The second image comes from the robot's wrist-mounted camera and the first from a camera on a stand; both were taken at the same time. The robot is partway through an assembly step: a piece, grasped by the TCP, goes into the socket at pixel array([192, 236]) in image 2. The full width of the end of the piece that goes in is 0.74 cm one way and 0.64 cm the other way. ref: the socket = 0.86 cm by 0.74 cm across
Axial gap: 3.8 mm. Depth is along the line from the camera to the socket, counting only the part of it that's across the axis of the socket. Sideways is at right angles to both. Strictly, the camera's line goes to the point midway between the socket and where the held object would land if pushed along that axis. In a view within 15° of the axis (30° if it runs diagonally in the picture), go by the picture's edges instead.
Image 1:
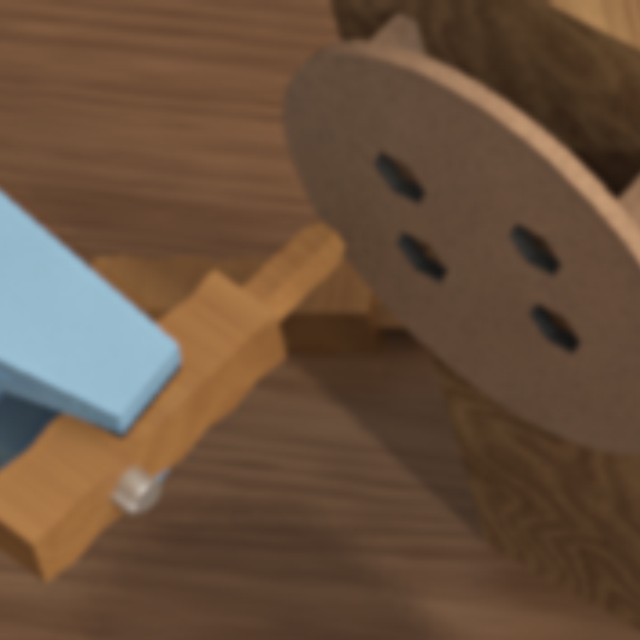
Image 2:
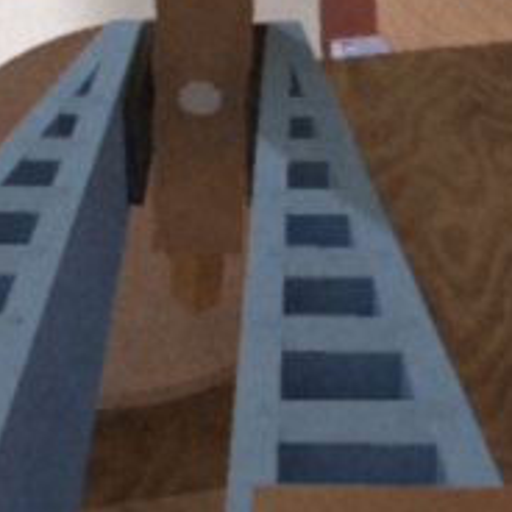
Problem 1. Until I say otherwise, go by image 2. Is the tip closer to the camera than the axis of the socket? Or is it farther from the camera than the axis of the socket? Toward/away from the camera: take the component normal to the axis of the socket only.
closer
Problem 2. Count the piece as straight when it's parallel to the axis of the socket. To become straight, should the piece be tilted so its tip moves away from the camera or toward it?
It should be tilted so its tip moves toward the camera.
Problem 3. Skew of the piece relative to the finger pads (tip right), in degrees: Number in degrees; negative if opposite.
-3
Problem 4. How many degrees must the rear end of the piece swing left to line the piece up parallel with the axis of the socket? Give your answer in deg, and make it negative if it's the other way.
2
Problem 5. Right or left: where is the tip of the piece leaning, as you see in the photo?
left
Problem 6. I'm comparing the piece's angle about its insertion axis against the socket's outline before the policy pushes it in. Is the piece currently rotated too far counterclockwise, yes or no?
No.
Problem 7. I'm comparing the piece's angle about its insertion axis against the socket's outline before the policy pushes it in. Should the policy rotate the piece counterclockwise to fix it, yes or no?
Yes.
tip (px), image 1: (331, 236)
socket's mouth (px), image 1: (422, 257)
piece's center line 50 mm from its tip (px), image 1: (68, 487)
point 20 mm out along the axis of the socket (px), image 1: (324, 356)
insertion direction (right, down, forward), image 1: [0.56, -0.70, 0.44]
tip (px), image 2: (196, 298)
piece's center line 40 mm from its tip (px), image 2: (204, 62)
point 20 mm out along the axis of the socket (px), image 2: (189, 127)
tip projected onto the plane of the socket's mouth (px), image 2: (197, 318)
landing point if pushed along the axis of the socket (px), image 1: (349, 217)
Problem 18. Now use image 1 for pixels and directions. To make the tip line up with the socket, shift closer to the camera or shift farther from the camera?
closer
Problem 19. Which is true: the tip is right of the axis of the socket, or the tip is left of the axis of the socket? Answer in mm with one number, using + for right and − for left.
-10.2
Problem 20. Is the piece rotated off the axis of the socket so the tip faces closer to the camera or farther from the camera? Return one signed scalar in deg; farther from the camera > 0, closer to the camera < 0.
-3
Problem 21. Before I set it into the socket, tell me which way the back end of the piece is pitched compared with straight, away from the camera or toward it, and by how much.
Away from the camera by 3°
